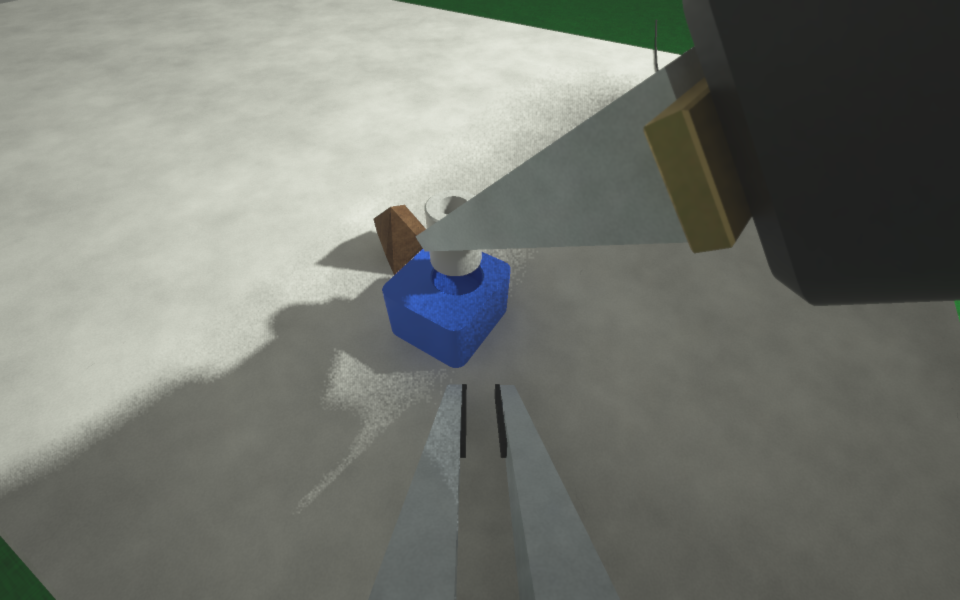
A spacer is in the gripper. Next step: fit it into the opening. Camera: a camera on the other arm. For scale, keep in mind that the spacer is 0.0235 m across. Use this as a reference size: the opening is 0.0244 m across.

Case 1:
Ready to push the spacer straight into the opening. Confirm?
Yes. It's lined up and straight, so push it straight in.
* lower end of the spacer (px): [455, 257]
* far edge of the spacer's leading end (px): [455, 241]
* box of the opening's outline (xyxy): [431, 258, 482, 294]
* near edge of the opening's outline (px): [457, 294]
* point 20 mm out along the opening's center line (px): [455, 244]

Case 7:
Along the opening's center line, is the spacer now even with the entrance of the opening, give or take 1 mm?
no
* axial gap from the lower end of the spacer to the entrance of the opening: 11.3 mm
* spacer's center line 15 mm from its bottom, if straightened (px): [454, 232]
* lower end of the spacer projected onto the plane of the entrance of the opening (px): [456, 275]
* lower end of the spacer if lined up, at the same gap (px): [456, 258]
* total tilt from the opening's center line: 0°
